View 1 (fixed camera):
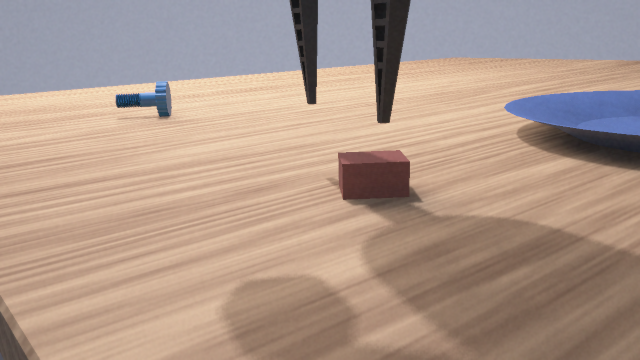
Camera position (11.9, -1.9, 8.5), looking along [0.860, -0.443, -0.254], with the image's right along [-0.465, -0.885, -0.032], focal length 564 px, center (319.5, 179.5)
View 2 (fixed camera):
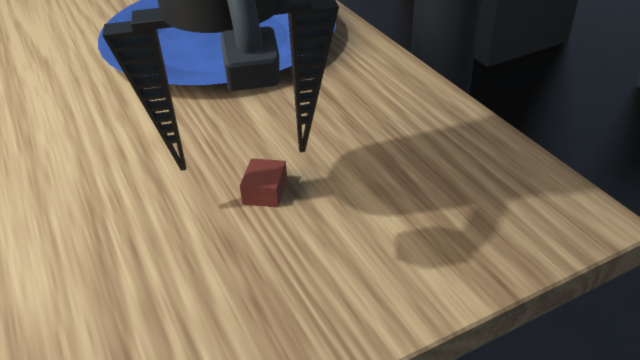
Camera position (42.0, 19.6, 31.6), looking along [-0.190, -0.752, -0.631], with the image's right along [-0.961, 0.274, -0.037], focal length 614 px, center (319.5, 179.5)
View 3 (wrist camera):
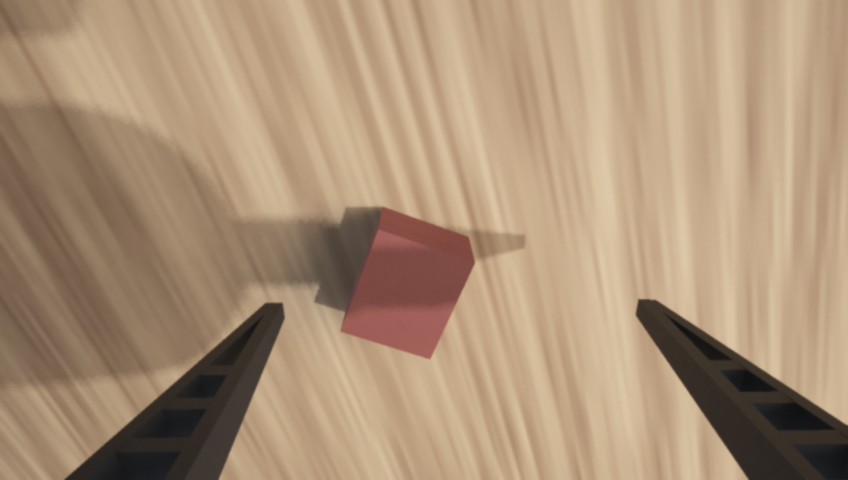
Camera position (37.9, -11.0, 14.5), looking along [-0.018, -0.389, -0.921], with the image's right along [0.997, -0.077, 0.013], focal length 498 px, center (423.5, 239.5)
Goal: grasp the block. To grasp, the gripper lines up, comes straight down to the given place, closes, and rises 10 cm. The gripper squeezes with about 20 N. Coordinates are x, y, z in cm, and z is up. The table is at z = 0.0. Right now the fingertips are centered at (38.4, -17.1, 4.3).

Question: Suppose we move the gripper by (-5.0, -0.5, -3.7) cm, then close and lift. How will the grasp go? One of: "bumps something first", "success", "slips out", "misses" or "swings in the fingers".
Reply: bumps something first
